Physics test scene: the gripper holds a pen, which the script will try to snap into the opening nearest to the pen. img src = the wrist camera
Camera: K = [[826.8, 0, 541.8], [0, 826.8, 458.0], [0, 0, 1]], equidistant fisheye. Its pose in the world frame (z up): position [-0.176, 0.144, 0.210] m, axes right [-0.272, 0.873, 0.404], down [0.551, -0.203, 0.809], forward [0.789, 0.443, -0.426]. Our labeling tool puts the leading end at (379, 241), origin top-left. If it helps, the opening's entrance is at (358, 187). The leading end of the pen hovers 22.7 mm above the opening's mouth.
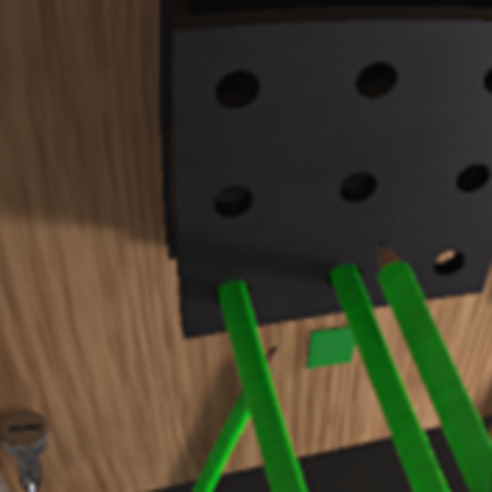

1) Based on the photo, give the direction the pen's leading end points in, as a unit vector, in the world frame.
[0.00, 0.00, -1.00]
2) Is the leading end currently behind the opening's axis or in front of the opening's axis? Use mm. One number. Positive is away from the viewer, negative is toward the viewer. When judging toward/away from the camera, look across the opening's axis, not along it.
-1.0
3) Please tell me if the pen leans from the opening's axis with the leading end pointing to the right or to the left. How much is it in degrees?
0°
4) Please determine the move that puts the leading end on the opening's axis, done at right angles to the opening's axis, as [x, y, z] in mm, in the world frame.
[0.7, 0.9, 0.0]
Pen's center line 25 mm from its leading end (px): (411, 312)
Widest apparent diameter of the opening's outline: 40 px
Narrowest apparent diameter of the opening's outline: 29 px
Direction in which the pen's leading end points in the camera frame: [-0.41, -0.81, 0.43]
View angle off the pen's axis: 46°
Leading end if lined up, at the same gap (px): (382, 242)
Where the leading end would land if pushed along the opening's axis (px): (355, 185)
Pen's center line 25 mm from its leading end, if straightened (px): (411, 312)
